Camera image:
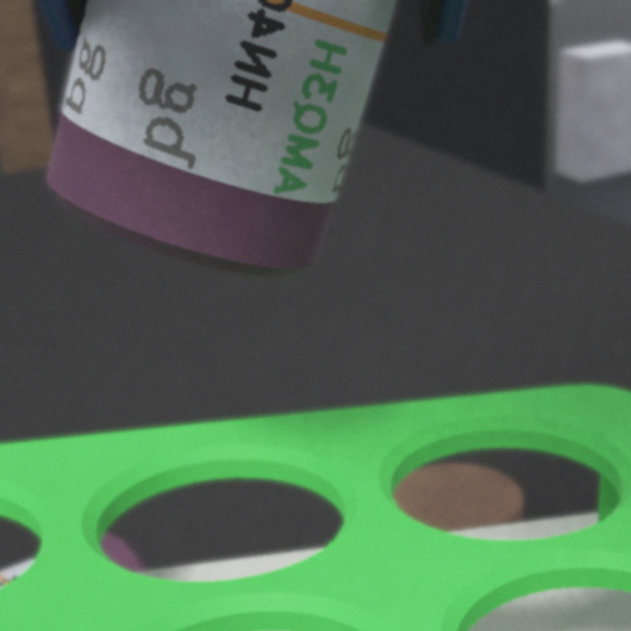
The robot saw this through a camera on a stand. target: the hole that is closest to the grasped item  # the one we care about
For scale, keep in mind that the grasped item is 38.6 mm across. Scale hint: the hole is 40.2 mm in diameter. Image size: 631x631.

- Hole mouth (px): (221, 506)
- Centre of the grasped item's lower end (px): (182, 231)
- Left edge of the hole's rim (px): (94, 520)
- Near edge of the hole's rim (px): (229, 572)
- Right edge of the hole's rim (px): (343, 493)
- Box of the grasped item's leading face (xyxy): [58, 188, 299, 276]
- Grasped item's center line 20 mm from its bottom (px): (219, 94)
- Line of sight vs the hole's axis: 60.2 deg
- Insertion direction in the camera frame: [-0.02, 0.86, 0.50]
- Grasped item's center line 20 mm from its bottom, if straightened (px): (166, 89)
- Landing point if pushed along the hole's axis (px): (214, 516)
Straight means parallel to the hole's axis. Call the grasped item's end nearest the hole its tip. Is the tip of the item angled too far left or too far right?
Too far left
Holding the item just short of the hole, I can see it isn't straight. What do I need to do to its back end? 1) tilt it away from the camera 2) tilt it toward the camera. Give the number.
2
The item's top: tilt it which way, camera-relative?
Toward the camera.
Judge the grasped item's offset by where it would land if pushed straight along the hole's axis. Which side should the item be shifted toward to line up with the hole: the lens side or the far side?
the far side
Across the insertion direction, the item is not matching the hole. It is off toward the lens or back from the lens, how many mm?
Toward the lens, 3.1 mm.
